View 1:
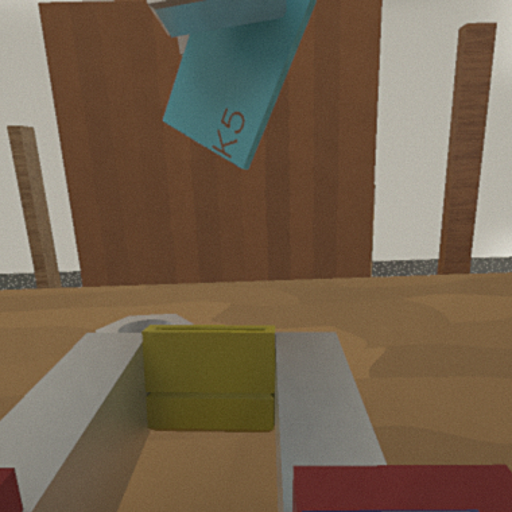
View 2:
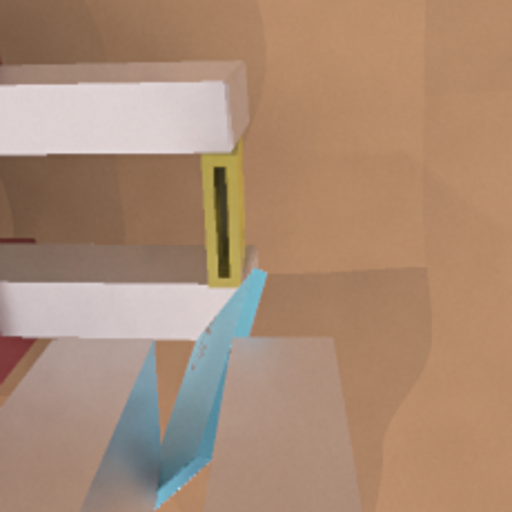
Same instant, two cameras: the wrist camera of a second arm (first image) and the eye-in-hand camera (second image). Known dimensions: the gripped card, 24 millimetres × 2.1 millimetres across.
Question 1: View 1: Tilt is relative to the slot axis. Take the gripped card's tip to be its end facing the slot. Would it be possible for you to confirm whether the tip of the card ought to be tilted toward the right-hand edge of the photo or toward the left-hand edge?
It ought to be tilted toward the right-hand edge.
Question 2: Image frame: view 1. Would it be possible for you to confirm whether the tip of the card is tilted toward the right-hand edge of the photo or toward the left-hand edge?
It is tilted toward the left-hand edge.
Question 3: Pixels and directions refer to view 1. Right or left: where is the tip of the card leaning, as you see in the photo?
left
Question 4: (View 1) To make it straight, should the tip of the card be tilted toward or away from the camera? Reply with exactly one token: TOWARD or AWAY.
TOWARD
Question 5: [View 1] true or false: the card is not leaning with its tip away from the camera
false
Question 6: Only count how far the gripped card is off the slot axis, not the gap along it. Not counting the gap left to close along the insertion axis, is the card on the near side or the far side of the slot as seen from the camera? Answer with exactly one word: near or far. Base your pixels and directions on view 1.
far
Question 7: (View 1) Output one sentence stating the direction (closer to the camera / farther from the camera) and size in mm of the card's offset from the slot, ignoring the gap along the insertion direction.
The card is 4.0 mm farther from the camera.
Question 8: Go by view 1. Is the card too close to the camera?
No.
